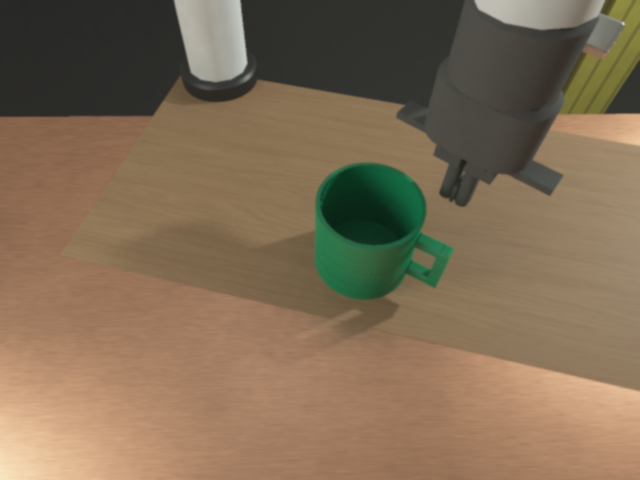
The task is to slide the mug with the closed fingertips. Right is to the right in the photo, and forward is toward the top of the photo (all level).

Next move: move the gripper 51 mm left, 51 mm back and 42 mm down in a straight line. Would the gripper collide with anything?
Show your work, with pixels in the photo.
Path of the gripper's tip: (455, 195) to (392, 273)
Height above the table: 60 mm to 18 mm
After 31 mm, a finger hits the mug at (420, 209).
Answer: Yes
